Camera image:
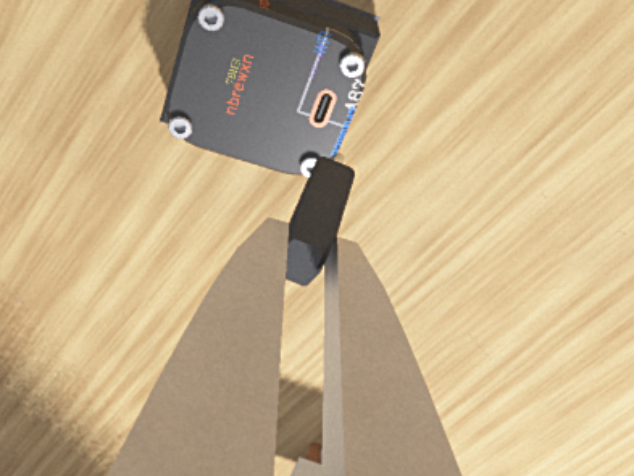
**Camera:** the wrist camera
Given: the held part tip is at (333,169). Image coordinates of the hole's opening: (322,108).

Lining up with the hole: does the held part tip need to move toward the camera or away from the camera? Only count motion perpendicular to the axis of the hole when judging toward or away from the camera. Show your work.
Tip at (333,169), hole at (322,108)
Gap along the axis ≈ 40.9 mm
Pushed straight in, it lands at (329,88)
Its miss has a component of 19.6 px toward the camera
Scale that way ≈ 3.71 px/mm
Offset = 19.6 / 3.71 = 5.3 mm
So: away
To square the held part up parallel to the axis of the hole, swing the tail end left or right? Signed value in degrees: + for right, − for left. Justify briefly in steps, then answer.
Tip at (333,169)
30 mm back along its center line: (305,246)
If it were straight, that would be at (338,258)
The difference has a component of 32.4 px left
At about 6.06 px/mm, that's 32.4 / 6.06 = 5.3 mm
Its tail end leans asin(5.3 / 30) = 10° that way, so its tip points right
So: 10
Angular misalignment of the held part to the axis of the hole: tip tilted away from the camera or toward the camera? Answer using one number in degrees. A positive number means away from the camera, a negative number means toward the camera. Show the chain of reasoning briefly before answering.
Tip at (333,169)
30 mm back along its center line: (305,246)
If it were straight, that would be at (338,258)
The difference has a component of 11.6 px toward the camera
At about 4.94 px/mm, that's 11.6 / 4.94 = 2.3 mm
Its tail end leans asin(2.3 / 30) = 4° that way, so its tip points away from the camera
So: 4
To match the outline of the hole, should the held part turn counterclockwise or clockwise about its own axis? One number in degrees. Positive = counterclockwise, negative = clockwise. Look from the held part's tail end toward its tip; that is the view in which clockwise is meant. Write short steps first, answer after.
Across its tip, its midline runs from (328,167) to (339,172)
Matched to the hole, that would run from (328,167) to (339,172)
So it's rolled about 0°
So: 0
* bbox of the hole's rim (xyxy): [313, 93, 331, 123]
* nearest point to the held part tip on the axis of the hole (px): (325,193)
